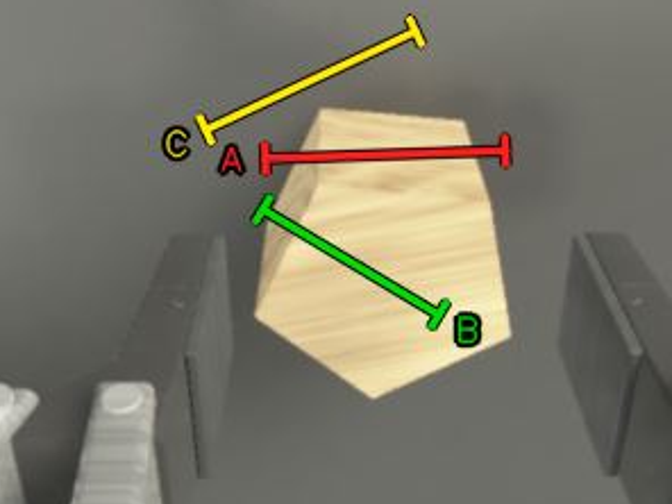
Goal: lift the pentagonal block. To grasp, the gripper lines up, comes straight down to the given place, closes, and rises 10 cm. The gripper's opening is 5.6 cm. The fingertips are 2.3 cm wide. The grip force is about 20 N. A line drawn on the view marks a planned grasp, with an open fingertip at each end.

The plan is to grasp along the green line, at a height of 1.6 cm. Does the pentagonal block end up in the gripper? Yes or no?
Yes
